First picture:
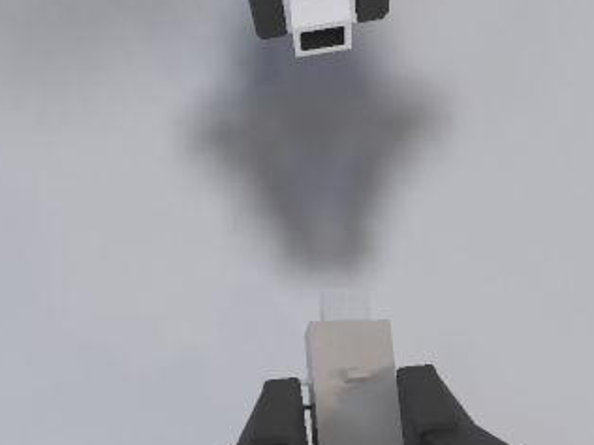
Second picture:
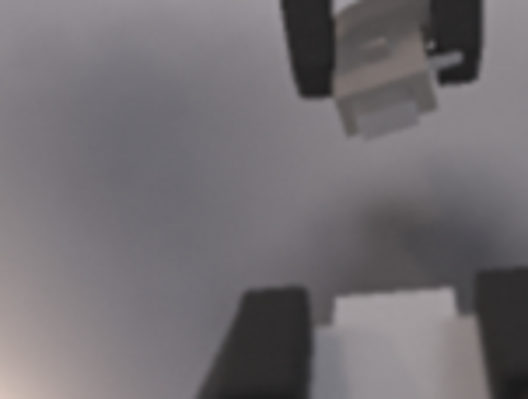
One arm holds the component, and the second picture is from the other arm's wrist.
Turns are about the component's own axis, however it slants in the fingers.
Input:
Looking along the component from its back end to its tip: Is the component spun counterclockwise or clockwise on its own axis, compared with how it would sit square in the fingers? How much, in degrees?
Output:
13° clockwise
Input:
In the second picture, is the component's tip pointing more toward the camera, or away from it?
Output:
toward
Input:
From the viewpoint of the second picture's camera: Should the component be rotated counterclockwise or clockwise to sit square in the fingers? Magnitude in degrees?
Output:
13° clockwise
